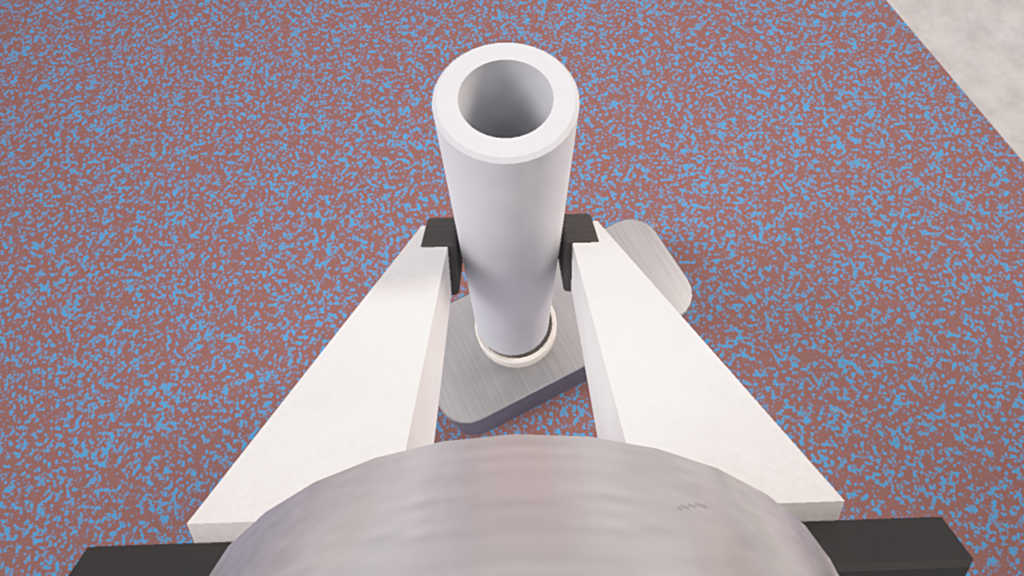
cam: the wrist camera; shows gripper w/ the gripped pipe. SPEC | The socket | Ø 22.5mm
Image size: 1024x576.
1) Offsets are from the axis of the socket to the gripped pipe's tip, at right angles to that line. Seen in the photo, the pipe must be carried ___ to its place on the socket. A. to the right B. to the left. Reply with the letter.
A
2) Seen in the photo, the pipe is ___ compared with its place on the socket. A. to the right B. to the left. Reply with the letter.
B
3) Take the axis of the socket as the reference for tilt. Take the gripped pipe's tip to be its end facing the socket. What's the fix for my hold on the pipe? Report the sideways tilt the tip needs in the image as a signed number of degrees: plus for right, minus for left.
3°
